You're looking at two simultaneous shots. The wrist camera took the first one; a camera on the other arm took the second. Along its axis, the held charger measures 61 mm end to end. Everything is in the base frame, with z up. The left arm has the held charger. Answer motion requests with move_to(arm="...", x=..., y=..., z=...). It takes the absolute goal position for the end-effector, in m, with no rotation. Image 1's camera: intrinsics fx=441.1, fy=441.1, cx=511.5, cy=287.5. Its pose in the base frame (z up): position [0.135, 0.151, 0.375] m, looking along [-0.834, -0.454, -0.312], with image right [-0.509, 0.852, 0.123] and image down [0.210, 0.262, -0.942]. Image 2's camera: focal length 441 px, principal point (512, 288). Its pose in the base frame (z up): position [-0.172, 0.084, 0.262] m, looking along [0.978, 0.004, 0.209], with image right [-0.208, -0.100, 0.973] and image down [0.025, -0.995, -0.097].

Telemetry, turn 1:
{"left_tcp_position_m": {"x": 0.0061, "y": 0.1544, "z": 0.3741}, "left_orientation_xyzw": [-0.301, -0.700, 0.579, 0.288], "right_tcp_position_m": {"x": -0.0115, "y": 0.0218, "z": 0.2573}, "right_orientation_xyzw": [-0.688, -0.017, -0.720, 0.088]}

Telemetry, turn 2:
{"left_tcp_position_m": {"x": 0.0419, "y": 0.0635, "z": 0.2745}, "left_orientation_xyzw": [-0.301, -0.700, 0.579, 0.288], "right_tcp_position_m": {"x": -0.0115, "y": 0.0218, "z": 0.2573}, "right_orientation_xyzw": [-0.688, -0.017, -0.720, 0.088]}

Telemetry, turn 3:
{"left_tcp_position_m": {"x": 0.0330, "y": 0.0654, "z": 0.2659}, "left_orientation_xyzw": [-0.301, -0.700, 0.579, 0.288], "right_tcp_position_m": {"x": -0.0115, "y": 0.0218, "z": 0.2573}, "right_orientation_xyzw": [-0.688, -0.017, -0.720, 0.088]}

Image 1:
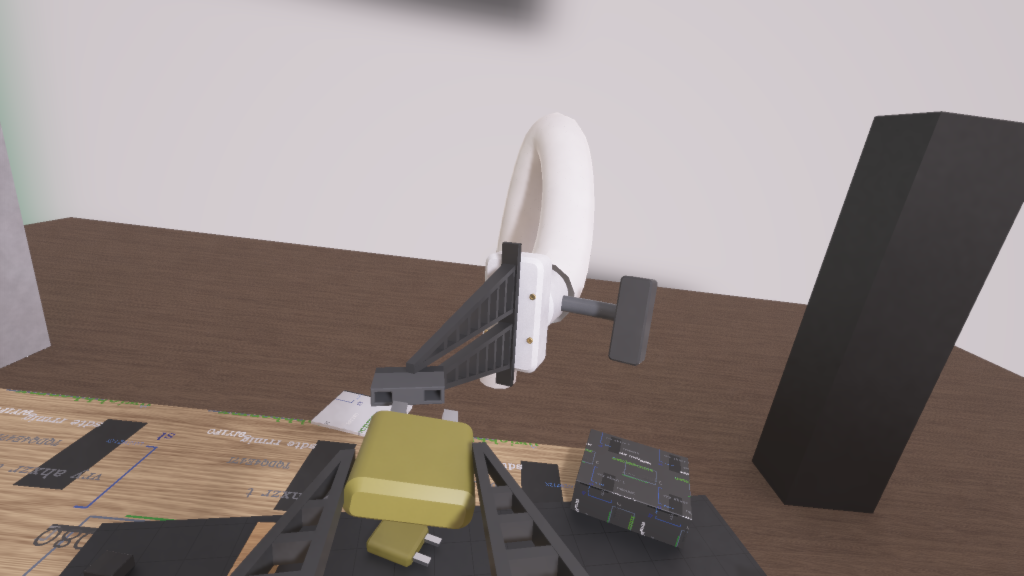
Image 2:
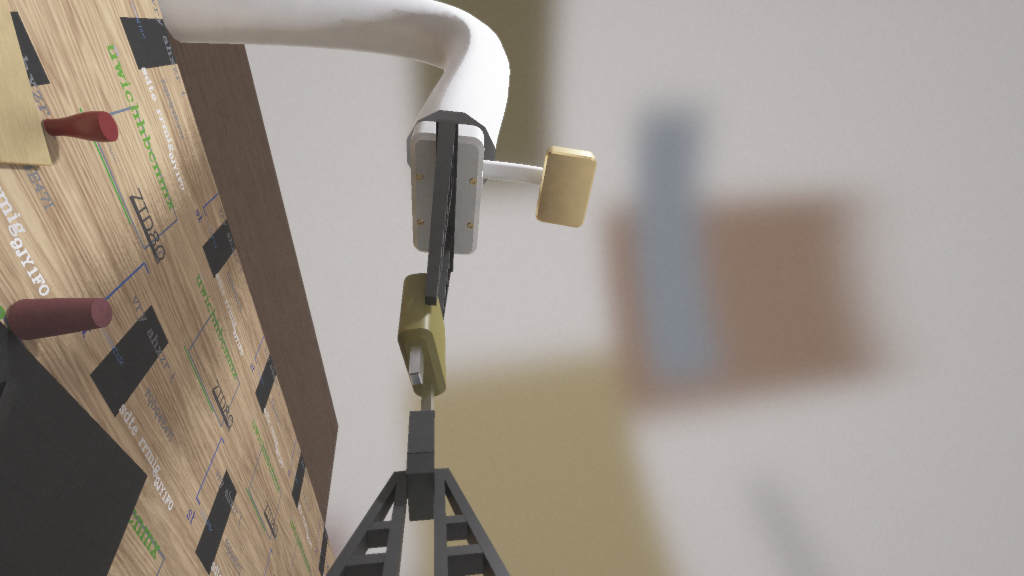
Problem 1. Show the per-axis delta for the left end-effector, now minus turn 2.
{"x": -0.0089, "y": 0.0019, "z": -0.0086}
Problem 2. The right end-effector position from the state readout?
{"x": -0.0115, "y": 0.0218, "z": 0.2573}
